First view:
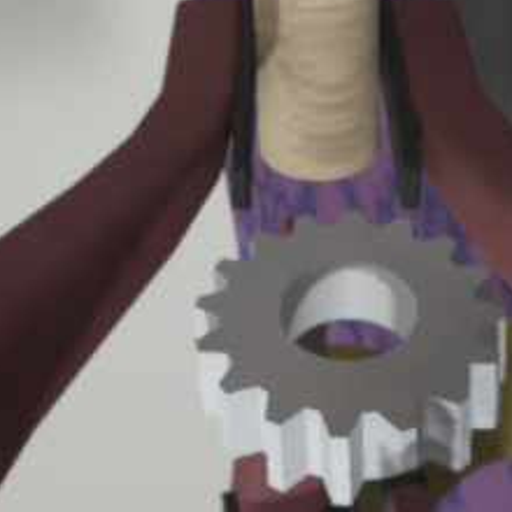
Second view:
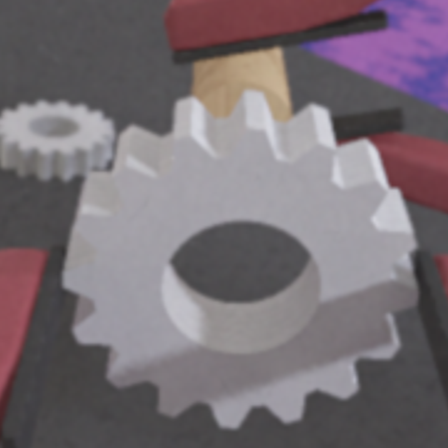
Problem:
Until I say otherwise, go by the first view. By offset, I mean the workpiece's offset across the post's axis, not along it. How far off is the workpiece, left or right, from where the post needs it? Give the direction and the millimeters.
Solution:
3.0 mm right
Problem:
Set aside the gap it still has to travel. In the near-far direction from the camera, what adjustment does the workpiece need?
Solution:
Move it nearer the camera.
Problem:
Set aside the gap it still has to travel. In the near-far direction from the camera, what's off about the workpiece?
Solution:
It's too far from the camera.
